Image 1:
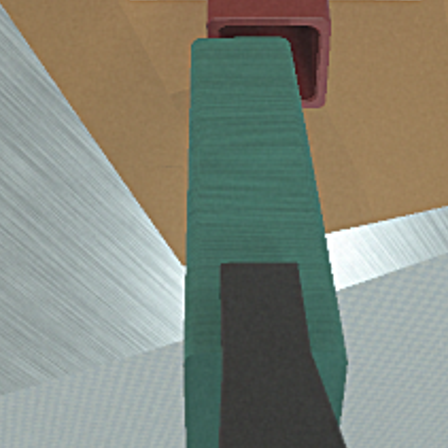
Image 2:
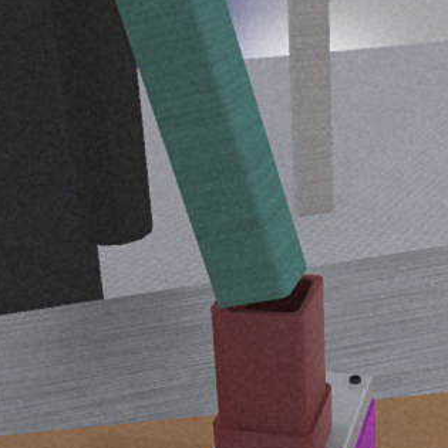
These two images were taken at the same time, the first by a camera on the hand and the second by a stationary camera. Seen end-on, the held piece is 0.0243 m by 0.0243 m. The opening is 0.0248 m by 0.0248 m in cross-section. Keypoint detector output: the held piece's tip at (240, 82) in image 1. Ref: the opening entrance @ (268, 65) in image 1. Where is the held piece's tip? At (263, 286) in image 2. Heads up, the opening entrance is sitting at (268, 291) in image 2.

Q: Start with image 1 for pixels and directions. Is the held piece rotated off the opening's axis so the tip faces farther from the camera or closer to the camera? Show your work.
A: If it were straight, the held piece would be seen about 42° from end-on
It's seen about 27° from end-on
Its tail end leans 42 - 27 = 15° closer to the camera, so its tip points farther from the camera
=> farther
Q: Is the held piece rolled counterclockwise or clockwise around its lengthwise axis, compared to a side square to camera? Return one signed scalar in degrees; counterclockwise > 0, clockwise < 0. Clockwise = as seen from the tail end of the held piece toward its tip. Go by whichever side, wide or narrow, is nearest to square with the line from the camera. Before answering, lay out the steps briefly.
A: Across its tip, its midline runs from (191, 82) to (288, 81)
Square to the camera, that would run from (191, 85) to (288, 78)
So it's rolled about 4° clockwise
=> -4
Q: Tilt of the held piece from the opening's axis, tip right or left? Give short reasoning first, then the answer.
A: Tip at (240, 82)
50 mm back along its center line: (248, 192)
If it were straight, that would be at (239, 239)
The difference has a component of 10.3 px right
At about 4.79 px/mm, that's 10.3 / 4.79 = 2.2 mm
Its tail end leans asin(2.2 / 50) = 3° that way, so its tip points left
=> left
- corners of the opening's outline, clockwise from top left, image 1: (218, 27), (319, 27), (315, 101), (220, 101)
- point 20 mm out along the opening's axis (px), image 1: (269, 120)
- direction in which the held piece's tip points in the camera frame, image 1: [0.00, -0.55, 0.84]
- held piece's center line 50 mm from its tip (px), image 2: (216, 139)
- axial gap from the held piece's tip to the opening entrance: 5.4 mm
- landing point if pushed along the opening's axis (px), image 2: (264, 301)
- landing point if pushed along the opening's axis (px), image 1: (240, 67)
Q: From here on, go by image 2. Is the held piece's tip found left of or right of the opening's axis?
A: left
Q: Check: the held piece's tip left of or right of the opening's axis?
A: left
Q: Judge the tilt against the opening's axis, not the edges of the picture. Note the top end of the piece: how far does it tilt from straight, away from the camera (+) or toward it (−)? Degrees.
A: 7°
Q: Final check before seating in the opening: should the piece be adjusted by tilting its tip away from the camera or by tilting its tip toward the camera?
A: It should be adjusted by tilting its tip 7° away from the camera.
